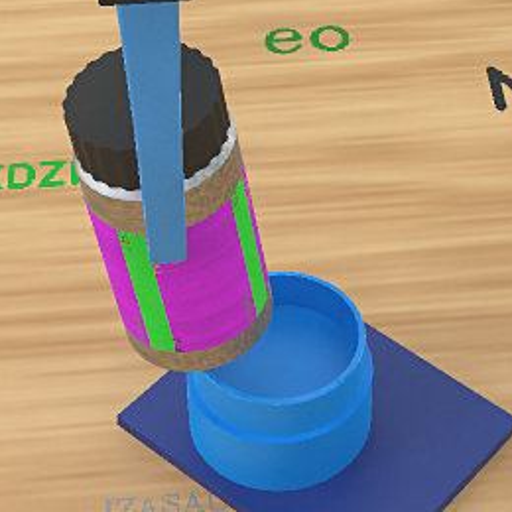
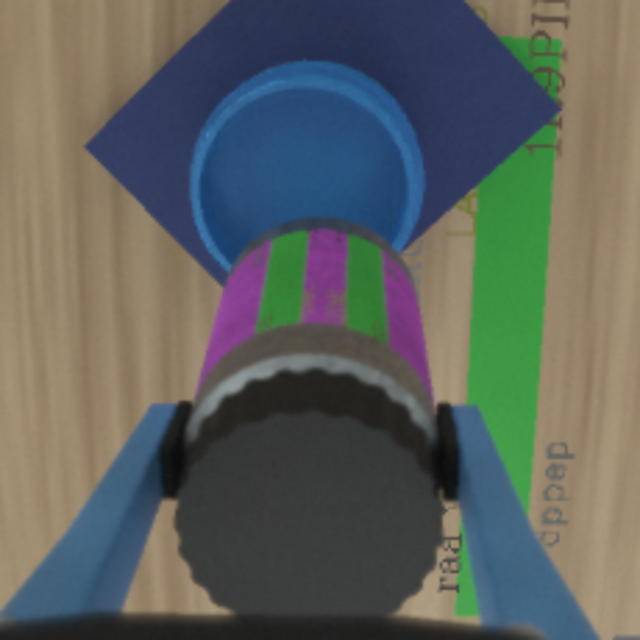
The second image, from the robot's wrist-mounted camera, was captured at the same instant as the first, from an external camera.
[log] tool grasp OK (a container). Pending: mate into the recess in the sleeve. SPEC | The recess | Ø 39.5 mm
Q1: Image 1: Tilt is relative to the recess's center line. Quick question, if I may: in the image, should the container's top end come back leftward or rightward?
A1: It should come back 7° rightward.

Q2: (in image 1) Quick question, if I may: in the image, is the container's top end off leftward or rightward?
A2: It is off 7° leftward.

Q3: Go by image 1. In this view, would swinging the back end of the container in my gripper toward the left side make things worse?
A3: Yes

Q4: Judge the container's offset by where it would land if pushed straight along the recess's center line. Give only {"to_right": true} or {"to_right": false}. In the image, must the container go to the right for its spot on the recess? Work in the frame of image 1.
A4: {"to_right": true}

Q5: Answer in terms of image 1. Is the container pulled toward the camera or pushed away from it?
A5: pulled

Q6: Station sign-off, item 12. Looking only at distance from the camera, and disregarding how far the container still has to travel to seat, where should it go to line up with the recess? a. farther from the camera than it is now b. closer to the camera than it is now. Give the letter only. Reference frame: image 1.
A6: a

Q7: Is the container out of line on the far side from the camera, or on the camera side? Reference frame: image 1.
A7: On the camera side, 4.4 mm.
